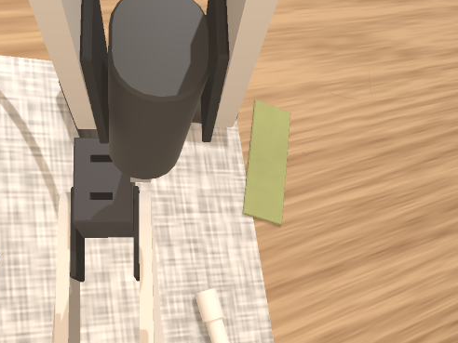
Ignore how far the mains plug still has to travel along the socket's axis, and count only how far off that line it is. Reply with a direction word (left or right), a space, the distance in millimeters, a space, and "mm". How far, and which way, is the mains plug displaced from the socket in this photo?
right 13 mm
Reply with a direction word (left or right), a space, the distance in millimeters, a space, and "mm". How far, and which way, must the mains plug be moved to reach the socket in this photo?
left 13 mm
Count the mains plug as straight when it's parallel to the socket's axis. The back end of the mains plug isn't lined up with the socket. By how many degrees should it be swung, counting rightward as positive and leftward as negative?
-6°
